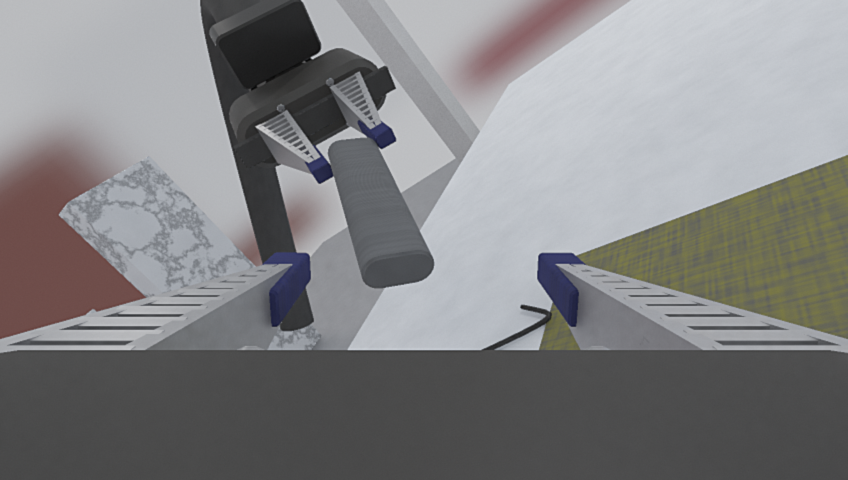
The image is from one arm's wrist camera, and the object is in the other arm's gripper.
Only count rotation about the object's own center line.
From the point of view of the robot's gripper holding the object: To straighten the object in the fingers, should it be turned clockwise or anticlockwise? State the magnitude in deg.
Clockwise, 20°
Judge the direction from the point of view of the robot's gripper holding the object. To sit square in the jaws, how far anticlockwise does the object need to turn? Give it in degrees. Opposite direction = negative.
-20
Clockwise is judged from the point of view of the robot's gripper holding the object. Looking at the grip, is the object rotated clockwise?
No
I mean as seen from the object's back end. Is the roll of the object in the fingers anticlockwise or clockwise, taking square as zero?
Anticlockwise
